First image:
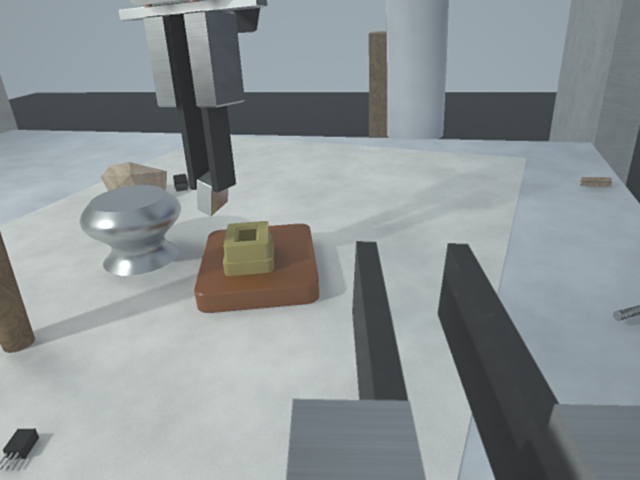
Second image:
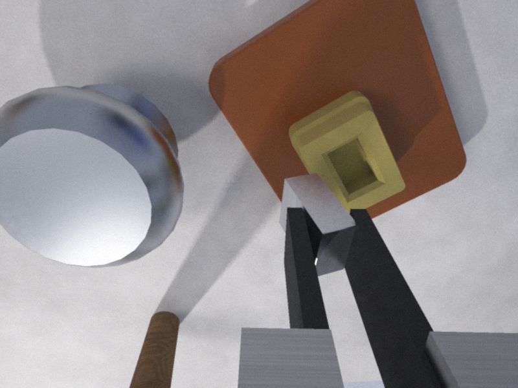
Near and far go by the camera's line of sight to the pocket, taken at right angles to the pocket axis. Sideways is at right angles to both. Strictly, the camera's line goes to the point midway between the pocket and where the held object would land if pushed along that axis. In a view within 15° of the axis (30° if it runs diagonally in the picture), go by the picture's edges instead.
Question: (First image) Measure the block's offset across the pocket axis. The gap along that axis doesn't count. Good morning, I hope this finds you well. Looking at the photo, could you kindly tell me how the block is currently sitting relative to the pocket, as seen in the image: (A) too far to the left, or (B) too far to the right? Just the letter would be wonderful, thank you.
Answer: A
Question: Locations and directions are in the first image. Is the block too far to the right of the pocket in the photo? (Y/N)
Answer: N
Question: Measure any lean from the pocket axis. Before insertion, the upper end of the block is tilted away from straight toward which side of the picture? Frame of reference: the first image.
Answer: Right
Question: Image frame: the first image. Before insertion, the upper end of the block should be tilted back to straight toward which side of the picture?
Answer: Left
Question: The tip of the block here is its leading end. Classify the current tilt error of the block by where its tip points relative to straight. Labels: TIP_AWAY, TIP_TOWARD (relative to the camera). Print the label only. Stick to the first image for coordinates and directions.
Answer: TIP_AWAY
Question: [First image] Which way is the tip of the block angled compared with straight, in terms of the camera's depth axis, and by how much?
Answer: Away from the camera, 20°
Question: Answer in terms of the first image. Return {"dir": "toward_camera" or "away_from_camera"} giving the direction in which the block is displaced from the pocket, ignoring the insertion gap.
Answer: {"dir": "away_from_camera"}
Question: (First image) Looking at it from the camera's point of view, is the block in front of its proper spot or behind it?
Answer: behind
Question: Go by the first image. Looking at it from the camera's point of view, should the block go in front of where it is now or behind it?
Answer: front
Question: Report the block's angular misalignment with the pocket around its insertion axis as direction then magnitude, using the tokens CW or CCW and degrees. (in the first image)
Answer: CW 32
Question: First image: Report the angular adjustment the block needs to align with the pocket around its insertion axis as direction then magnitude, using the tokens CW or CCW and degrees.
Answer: CCW 32
